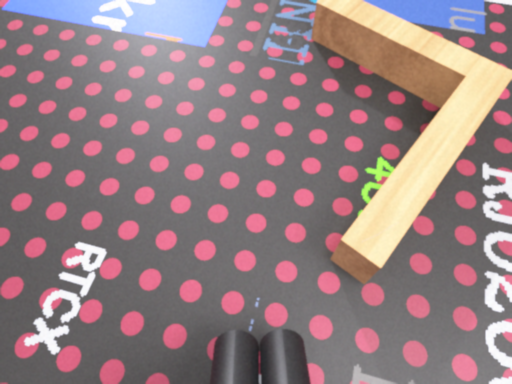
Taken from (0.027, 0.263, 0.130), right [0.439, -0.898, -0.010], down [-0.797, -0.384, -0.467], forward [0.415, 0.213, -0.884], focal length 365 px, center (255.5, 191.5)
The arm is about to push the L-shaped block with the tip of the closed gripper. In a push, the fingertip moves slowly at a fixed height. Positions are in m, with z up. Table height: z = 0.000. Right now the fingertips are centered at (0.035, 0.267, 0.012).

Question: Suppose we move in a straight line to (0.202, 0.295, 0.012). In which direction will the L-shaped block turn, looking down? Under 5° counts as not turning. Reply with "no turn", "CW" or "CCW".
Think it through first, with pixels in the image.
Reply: The push goes from (259, 347) to (353, 0).
In the image, it goes mostly up.
The center of mass is at (409, 108).
The push's line passes left of the center of mass.
Pushing up, left of the center of mass, turns it clockwise.
Answer: CW
